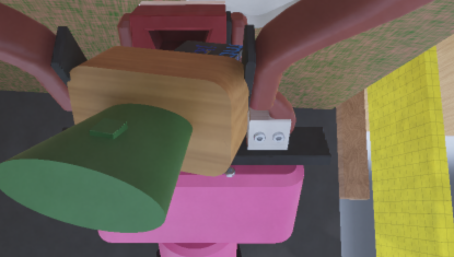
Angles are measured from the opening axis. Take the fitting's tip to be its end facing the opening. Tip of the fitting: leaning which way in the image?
Right
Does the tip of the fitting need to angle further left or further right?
Further left
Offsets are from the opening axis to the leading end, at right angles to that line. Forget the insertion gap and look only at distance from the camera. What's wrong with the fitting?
Too close to the camera.
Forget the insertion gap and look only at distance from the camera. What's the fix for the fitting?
Move it away from the camera.
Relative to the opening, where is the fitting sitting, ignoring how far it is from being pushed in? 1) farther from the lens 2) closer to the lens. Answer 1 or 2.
2
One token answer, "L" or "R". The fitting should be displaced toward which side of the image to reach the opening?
L
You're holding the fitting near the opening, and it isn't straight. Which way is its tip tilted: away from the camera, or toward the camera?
toward
